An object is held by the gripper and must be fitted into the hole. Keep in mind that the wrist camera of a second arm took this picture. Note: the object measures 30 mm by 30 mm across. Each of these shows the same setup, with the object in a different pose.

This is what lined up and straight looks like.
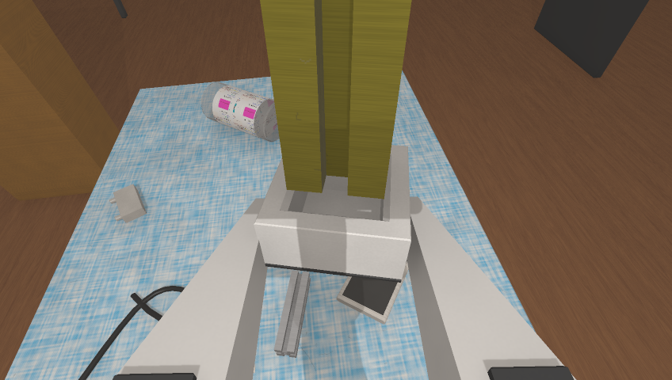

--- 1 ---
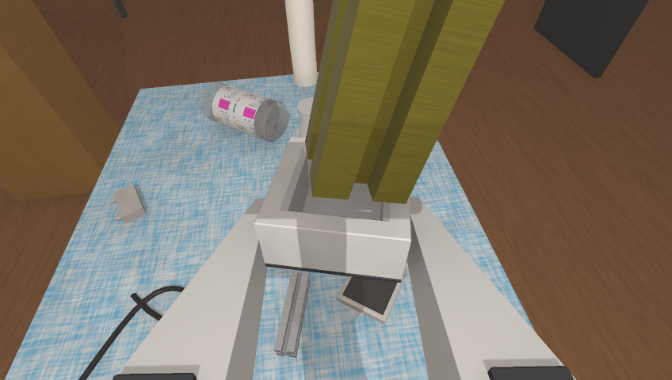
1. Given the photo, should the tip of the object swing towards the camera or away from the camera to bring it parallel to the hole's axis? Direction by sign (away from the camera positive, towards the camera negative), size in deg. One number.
4

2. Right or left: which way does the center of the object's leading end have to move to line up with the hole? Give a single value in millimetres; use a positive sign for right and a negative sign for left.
-3.8

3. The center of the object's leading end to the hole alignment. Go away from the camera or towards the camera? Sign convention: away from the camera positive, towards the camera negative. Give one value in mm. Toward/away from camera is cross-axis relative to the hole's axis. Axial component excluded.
1.3

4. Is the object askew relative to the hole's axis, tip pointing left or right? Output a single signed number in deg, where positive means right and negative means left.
-13
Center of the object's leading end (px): (352, 170)
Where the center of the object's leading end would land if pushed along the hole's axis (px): (351, 182)

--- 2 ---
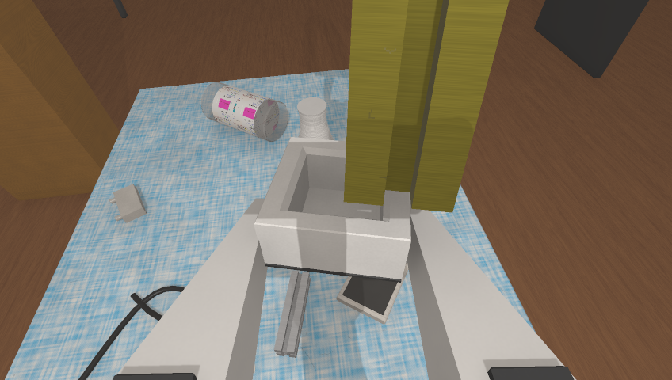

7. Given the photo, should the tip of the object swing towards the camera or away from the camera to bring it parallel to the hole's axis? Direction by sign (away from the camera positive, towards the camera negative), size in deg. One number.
10

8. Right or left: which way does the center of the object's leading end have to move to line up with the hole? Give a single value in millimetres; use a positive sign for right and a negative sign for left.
-18.4

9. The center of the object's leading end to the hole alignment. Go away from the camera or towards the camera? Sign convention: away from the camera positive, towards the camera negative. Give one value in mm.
6.9

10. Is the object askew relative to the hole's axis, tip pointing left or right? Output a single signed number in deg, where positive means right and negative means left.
0
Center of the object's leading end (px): (396, 179)
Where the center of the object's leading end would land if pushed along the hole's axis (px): (393, 197)

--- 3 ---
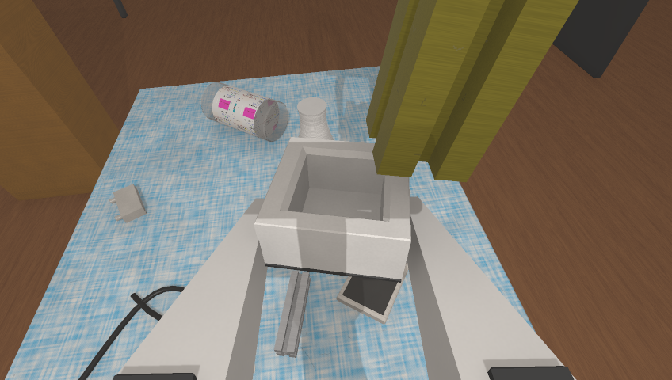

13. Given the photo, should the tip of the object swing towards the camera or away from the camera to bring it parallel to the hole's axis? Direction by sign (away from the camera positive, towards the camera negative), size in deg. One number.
0

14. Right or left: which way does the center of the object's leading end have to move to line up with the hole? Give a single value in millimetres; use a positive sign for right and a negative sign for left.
-23.7

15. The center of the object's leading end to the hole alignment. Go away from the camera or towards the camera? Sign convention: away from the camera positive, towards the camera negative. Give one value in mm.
-10.2

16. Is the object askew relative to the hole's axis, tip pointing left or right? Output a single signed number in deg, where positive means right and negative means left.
-10
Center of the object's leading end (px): (412, 148)
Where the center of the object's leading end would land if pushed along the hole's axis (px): (408, 167)

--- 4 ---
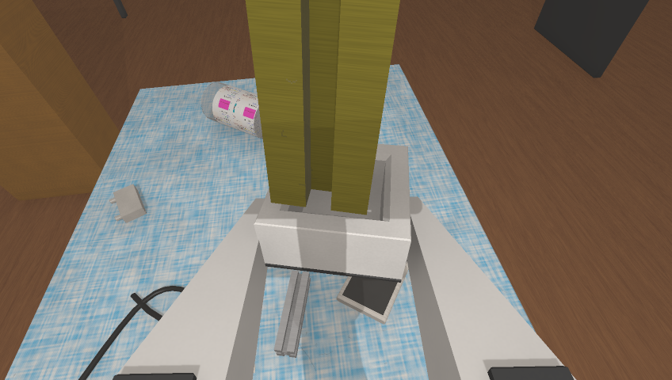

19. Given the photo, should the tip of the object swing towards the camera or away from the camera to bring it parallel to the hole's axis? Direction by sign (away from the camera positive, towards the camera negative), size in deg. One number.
0

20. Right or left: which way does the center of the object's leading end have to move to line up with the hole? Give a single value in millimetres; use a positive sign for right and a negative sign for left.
5.1

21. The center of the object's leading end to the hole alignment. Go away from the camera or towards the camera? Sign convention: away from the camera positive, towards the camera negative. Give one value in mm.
2.0

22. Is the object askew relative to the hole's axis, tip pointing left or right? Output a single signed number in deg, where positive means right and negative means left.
-3
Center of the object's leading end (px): (325, 177)
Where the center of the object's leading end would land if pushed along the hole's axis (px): (326, 183)

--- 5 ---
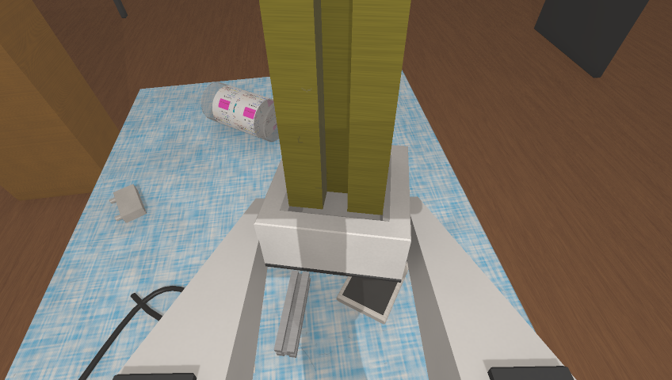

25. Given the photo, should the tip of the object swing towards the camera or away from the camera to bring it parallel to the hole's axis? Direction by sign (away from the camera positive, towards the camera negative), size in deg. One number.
0

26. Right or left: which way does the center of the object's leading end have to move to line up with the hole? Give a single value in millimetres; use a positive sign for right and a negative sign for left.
-0.1

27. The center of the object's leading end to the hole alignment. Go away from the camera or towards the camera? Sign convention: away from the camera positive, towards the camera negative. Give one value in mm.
0.4

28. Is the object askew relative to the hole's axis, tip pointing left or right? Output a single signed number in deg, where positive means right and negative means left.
0
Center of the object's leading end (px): (341, 179)
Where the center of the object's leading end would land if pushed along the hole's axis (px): (341, 180)

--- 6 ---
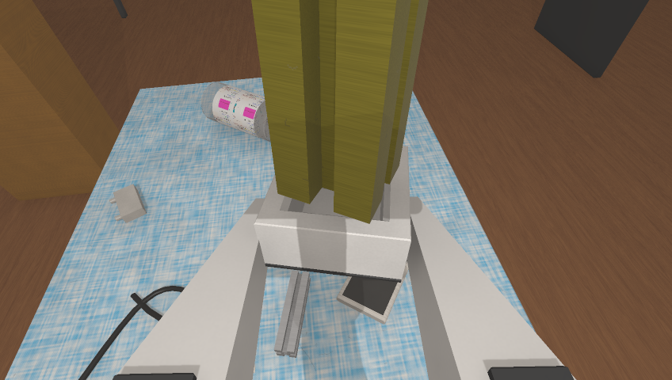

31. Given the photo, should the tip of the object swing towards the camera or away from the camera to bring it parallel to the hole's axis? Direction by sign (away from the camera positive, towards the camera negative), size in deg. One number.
2

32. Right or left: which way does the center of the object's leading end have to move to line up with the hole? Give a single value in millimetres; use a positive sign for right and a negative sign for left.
-0.4

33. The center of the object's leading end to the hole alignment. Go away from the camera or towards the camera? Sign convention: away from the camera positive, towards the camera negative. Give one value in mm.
6.5

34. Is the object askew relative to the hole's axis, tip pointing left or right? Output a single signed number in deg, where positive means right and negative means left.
-1
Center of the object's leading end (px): (341, 178)
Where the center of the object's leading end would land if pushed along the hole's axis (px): (341, 192)

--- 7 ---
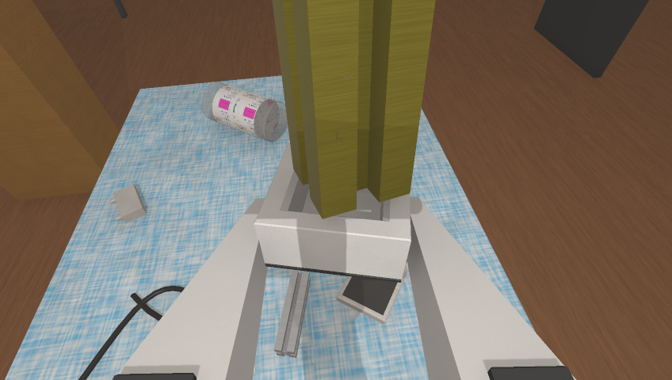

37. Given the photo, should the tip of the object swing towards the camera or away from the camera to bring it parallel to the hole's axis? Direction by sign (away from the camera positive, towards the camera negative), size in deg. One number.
6

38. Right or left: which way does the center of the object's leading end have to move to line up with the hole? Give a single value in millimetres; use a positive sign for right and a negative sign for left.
-2.6

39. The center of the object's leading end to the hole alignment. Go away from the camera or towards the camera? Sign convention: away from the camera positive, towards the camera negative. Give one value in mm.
2.8

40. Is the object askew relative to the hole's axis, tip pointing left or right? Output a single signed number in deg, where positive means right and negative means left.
2
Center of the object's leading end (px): (348, 180)
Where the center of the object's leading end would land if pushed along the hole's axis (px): (347, 185)
